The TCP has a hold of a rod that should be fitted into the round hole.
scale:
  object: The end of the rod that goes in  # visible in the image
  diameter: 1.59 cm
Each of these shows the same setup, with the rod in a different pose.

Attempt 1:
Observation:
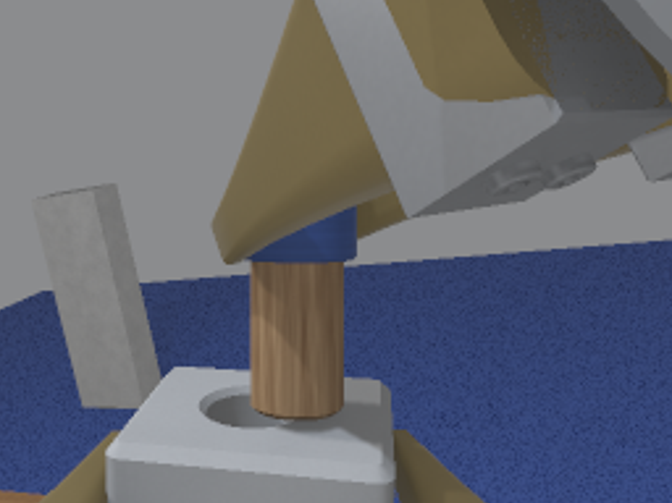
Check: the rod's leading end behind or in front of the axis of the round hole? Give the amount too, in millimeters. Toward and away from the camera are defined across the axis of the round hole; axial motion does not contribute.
4 mm in front
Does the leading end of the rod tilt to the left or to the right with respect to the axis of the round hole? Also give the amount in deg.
0.4° right
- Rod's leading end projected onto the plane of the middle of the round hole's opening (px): [296, 414]
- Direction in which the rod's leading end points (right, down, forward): [0.00, 1.00, 0.04]

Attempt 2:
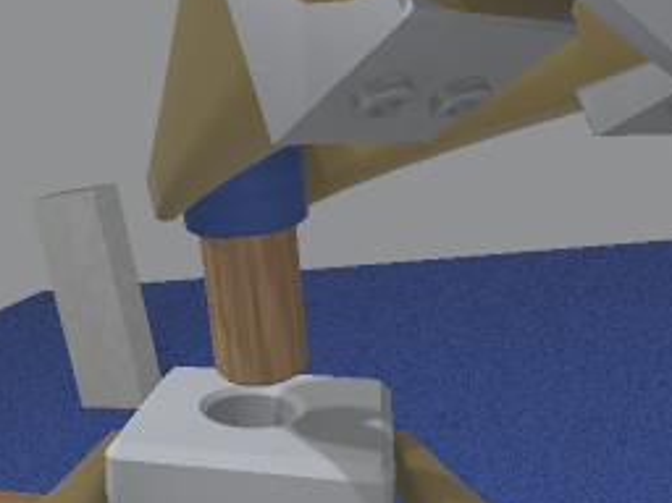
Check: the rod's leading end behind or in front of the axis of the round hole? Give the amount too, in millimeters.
3 mm in front
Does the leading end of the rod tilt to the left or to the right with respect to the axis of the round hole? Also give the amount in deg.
6.0° right
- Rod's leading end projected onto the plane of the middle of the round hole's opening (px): [262, 413]
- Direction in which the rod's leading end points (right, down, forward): [0.11, 0.96, 0.25]

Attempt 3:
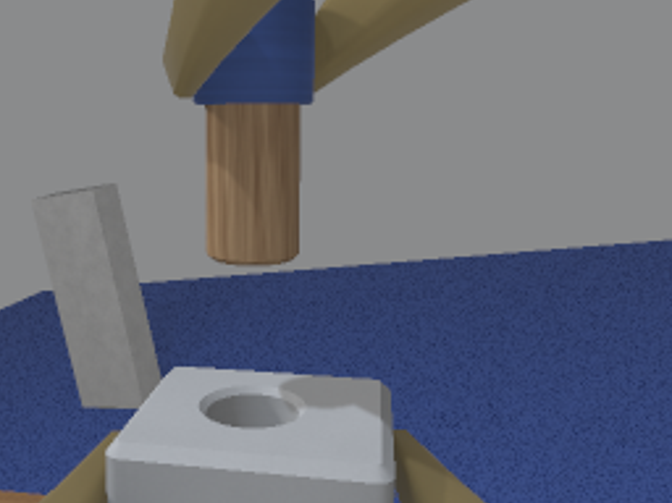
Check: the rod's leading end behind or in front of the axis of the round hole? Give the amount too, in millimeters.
0 mm
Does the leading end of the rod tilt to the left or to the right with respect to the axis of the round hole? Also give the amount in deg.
0.0°
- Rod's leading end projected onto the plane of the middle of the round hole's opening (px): [252, 405]
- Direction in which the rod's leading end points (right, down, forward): [0.00, 0.99, 0.17]

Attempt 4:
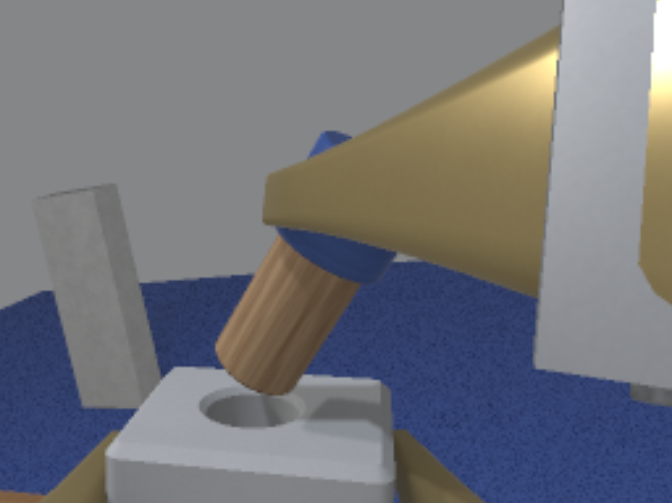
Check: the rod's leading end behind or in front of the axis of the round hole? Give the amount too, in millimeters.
0 mm
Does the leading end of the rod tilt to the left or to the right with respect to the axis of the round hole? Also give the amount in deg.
27.3° left
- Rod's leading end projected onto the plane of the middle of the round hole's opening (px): [253, 405]
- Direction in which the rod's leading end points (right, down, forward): [-0.45, 0.82, 0.36]

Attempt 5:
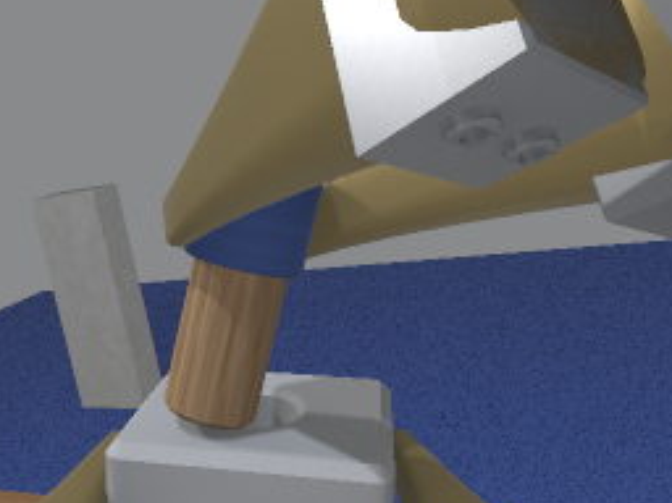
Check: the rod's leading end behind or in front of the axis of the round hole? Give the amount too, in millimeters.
7 mm in front
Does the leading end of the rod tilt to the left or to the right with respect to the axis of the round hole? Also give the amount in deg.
12.6° left
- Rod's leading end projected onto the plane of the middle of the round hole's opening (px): [208, 421]
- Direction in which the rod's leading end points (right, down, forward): [-0.22, 0.97, 0.10]

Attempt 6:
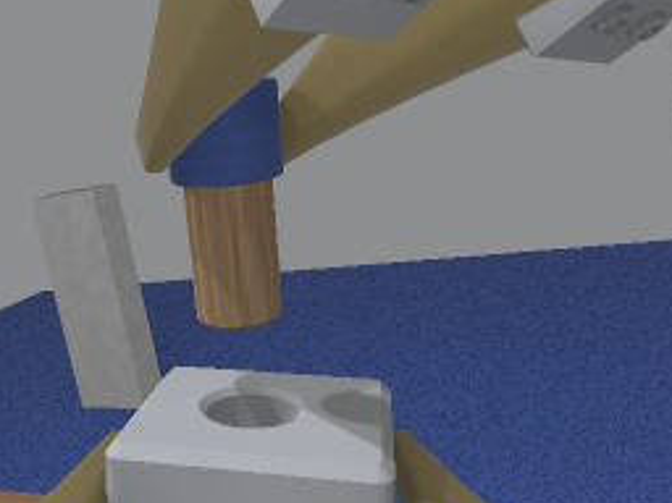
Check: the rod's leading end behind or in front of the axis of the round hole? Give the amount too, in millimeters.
7 mm behind
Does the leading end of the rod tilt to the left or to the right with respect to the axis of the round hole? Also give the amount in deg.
5.0° right
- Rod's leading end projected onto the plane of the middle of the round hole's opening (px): [240, 390]
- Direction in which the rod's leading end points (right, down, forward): [0.09, 0.97, 0.23]

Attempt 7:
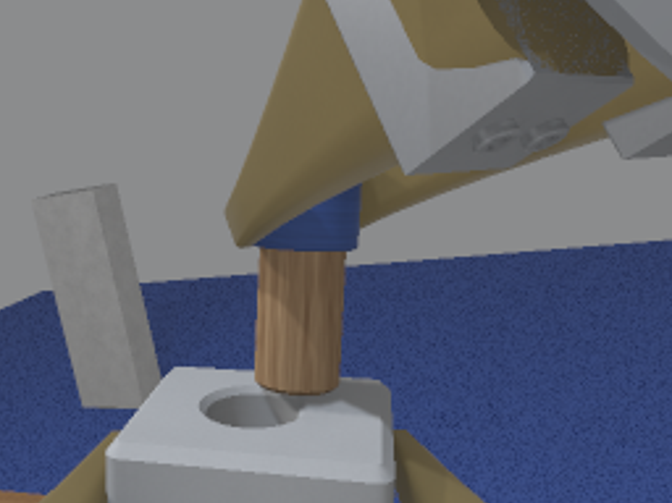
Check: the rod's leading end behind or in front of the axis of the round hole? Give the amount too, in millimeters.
7 mm behind
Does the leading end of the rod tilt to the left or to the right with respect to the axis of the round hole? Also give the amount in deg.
2.0° left
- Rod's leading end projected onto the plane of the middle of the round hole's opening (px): [296, 391]
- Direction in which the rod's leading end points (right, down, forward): [-0.04, 1.00, 0.07]

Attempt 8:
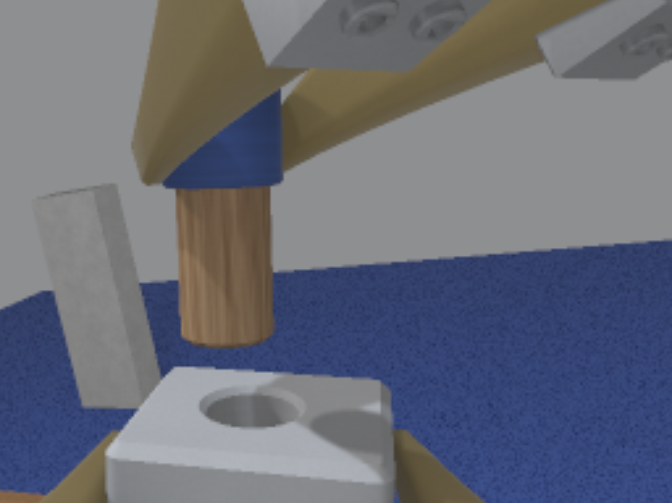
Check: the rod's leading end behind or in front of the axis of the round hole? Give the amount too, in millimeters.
3 mm in front
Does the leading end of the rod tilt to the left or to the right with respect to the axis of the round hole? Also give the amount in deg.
1.7° right
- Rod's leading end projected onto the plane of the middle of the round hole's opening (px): [227, 412]
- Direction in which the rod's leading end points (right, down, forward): [0.03, 0.99, 0.12]
